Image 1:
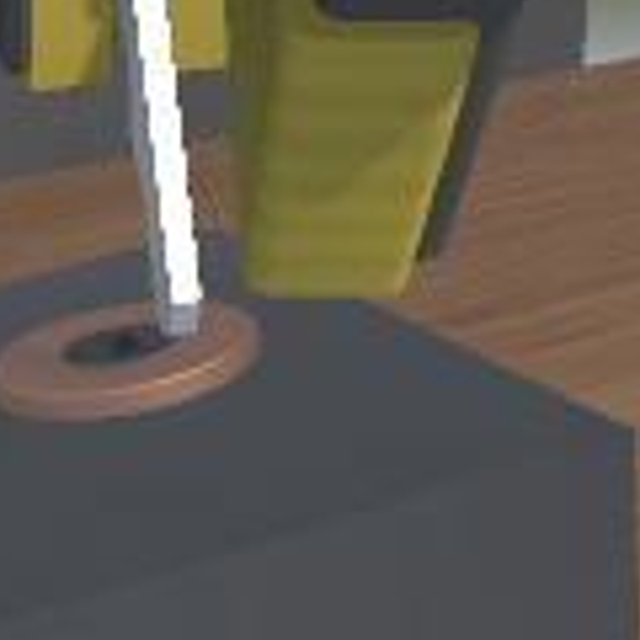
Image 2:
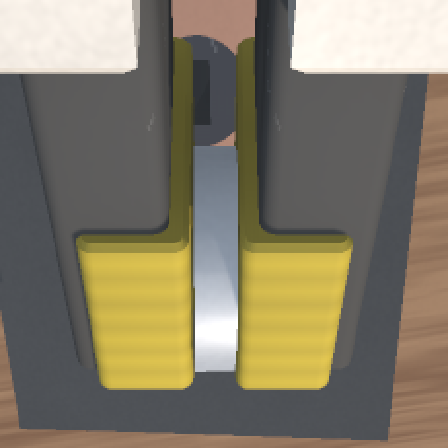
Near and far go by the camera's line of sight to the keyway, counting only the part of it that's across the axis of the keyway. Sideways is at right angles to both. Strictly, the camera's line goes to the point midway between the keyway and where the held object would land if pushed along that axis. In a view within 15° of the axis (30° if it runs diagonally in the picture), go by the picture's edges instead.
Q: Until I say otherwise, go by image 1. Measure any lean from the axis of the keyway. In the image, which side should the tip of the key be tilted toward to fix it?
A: Right
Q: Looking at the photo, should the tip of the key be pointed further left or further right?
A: It should be pointed further right.
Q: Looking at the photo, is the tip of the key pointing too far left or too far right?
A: It's pointing too far left.
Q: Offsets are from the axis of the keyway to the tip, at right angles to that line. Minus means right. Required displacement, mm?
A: 6.3 mm
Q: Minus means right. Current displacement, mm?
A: -6.3 mm
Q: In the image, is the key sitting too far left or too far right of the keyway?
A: Right
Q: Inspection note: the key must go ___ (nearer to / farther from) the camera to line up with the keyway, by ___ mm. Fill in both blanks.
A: Farther from, 15.6 mm
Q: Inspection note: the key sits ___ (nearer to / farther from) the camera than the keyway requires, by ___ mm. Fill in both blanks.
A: Nearer to, 15.6 mm
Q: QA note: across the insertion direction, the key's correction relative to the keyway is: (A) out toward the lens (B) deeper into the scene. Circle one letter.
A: B
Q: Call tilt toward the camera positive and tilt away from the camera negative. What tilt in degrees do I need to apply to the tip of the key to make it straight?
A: -16°
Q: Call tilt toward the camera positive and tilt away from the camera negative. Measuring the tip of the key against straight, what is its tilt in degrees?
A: +16°
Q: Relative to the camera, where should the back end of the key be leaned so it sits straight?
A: Toward the camera
